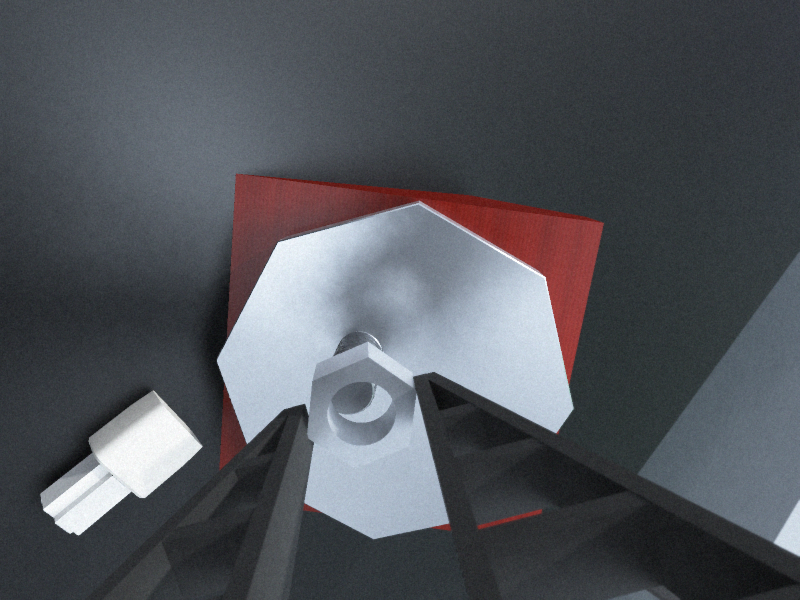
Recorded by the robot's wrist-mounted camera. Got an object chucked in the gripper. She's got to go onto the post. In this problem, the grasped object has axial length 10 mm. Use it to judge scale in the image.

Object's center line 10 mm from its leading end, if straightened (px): (355, 415)
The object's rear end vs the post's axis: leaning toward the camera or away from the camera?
Toward
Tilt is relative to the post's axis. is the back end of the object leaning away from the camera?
no
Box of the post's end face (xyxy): [320, 364, 374, 415]
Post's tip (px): (347, 390)
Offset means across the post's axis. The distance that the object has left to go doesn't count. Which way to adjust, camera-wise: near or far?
Far.
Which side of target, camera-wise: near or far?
Near.
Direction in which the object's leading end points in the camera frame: [-0.07, -0.21, 0.98]
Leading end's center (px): (361, 393)
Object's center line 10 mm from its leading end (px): (361, 413)
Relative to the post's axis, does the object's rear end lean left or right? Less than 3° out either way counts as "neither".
Right
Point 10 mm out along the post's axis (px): (340, 410)
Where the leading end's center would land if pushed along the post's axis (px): (364, 384)
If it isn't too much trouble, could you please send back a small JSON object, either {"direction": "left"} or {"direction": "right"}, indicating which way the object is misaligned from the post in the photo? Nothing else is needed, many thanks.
{"direction": "right"}
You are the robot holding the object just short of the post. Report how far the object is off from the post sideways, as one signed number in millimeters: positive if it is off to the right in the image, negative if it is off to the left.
+3.1 mm
